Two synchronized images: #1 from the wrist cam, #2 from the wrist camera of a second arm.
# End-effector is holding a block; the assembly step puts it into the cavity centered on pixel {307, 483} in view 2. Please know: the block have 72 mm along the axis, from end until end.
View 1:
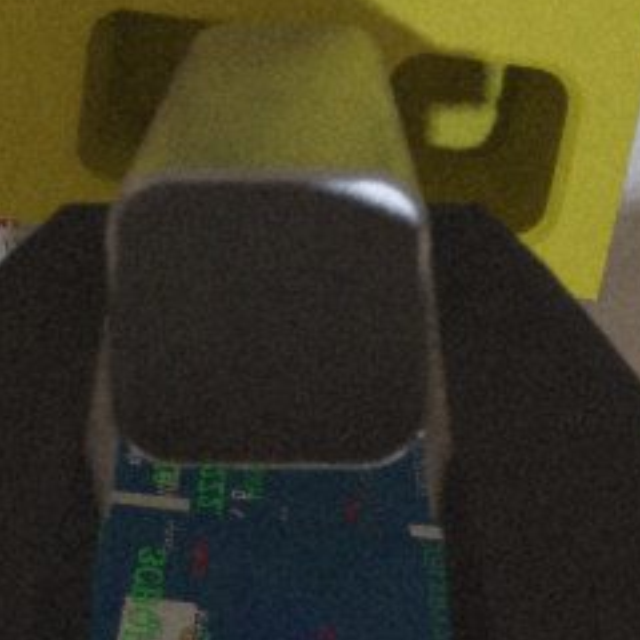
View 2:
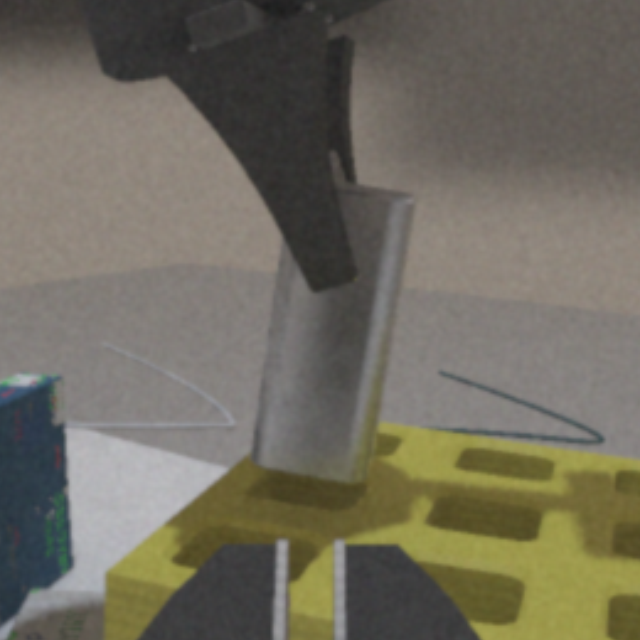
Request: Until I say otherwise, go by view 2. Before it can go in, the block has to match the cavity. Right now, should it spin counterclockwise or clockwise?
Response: clockwise
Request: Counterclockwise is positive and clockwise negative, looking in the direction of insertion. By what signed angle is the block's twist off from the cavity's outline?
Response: +8°
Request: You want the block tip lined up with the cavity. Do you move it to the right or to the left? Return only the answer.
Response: left
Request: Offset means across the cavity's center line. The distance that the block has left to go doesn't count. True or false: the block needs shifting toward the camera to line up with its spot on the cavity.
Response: False
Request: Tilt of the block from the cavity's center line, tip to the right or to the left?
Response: left
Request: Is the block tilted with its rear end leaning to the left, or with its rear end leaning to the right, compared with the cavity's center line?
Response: right
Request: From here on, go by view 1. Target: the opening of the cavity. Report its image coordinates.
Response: (171, 108)
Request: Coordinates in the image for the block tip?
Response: (284, 118)
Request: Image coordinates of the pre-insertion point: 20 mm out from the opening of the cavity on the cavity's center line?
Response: (157, 152)
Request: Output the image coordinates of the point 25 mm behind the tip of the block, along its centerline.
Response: (280, 168)
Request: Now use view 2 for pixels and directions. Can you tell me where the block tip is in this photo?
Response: (312, 460)
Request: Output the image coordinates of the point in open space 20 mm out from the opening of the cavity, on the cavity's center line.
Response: (312, 416)
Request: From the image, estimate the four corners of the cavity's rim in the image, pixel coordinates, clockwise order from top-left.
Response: (237, 491), (272, 459), (372, 476), (346, 510)
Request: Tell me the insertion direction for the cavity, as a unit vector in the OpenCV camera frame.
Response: [-0.08, 0.97, 0.22]
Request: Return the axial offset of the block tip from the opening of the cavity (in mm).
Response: 14
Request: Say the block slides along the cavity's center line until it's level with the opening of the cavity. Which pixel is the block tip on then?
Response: (308, 508)
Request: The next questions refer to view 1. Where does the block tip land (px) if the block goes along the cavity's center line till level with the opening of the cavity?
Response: (285, 90)
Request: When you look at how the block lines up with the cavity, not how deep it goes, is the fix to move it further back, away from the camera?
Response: Yes
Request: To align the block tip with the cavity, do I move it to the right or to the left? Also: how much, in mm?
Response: 18 mm left
